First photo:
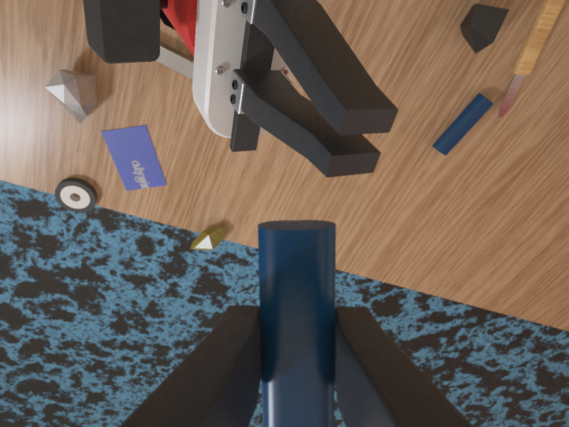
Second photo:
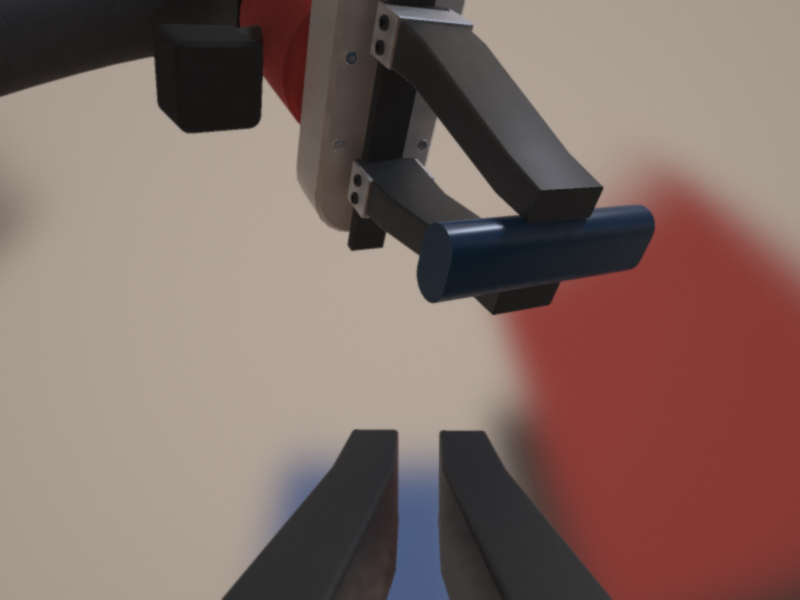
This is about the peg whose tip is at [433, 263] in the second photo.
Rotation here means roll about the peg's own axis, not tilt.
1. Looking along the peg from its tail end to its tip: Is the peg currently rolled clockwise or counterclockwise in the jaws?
Clockwise
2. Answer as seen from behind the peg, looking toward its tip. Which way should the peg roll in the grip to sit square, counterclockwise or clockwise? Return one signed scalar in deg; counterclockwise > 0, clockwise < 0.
3
